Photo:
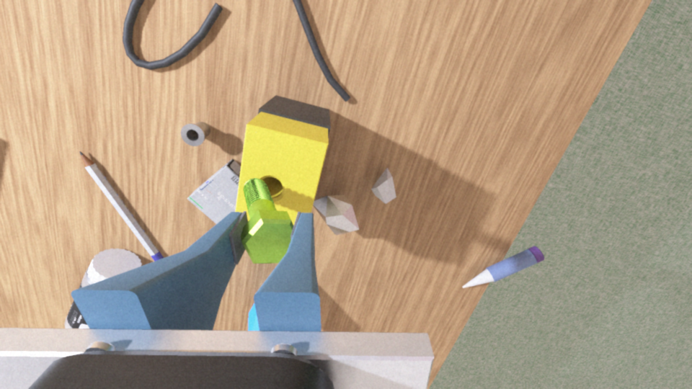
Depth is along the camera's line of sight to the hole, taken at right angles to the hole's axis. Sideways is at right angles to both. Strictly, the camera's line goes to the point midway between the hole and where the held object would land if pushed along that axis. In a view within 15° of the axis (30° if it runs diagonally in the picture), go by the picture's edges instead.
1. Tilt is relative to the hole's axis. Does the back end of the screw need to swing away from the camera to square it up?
Yes
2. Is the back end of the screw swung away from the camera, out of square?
No
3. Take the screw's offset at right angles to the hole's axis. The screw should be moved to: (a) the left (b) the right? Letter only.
b
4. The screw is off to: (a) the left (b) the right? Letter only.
a
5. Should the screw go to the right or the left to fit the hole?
It should go to the right.
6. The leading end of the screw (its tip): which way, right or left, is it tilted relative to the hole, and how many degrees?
Left, 16°
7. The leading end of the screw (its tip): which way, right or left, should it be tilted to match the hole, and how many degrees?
Right, 16°
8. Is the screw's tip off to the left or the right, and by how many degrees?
The left, 16°
